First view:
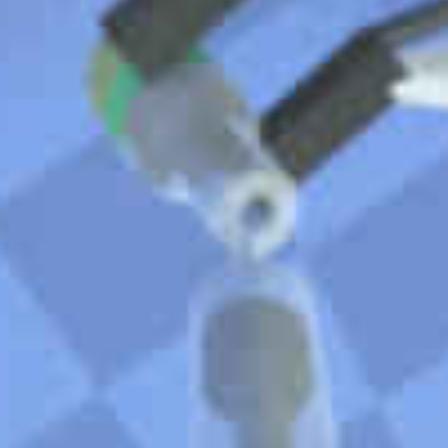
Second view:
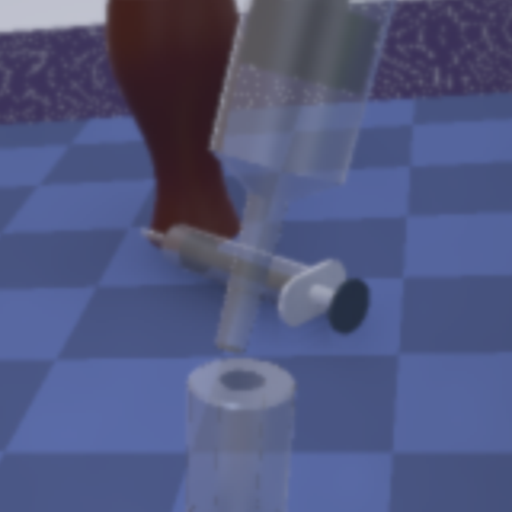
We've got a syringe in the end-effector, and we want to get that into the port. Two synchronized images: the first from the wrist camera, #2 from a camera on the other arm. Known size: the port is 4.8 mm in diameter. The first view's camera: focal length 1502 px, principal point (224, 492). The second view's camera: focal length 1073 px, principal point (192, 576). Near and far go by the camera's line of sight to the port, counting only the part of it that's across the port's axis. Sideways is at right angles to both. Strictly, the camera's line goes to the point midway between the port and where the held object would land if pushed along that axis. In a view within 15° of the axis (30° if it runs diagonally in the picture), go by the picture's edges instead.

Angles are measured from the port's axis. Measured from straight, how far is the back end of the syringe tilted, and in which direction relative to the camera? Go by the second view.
13°, away from the camera
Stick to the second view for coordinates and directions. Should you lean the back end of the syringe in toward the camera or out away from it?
toward
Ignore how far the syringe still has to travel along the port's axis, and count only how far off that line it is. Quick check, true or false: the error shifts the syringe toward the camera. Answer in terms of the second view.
False
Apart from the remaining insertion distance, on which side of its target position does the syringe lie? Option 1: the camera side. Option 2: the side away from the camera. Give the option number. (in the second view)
2
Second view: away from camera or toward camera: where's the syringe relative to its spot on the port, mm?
away from camera, 3.5 mm
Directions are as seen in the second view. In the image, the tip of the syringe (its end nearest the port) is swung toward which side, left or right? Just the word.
left
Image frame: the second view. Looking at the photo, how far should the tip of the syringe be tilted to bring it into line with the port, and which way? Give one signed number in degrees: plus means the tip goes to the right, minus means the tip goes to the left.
12°
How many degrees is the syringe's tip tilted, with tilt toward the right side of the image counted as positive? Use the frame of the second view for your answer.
-12°
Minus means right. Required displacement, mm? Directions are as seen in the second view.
-1.4 mm
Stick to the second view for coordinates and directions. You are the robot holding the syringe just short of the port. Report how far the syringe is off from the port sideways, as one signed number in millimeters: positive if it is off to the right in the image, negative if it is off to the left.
-1.4 mm
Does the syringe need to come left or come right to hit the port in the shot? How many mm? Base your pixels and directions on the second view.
Right, 1.4 mm
